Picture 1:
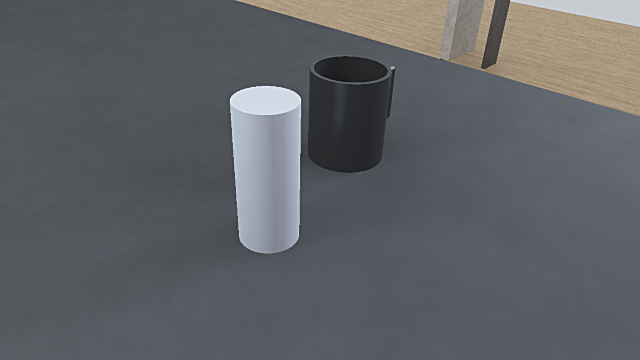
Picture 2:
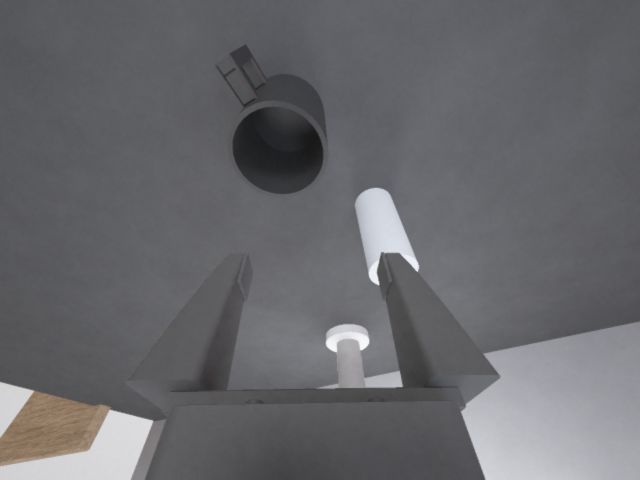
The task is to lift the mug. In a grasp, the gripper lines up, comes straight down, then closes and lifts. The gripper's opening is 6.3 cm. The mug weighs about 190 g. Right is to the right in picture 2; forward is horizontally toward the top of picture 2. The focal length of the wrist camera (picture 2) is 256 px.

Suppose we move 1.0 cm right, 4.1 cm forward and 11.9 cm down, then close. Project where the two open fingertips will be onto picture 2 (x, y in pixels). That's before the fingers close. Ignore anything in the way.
(284, 103) and (370, 104)

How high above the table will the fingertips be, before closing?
6.1 cm

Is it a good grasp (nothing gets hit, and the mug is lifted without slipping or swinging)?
No

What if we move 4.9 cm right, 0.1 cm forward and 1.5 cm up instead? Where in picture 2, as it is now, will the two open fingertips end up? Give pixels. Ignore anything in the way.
(353, 284) and (491, 283)

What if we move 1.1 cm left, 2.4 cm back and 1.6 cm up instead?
(232, 318) and (356, 317)

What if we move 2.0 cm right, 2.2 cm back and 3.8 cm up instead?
(289, 359) and (430, 357)

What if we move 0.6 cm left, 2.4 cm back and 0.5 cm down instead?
(249, 285) and (359, 284)

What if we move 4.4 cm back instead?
(264, 311) and (367, 310)

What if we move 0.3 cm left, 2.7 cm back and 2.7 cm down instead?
(262, 259) and (359, 258)

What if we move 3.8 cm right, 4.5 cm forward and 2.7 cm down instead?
(327, 149) and (464, 150)

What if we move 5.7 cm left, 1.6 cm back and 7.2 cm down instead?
(194, 206) and (280, 206)
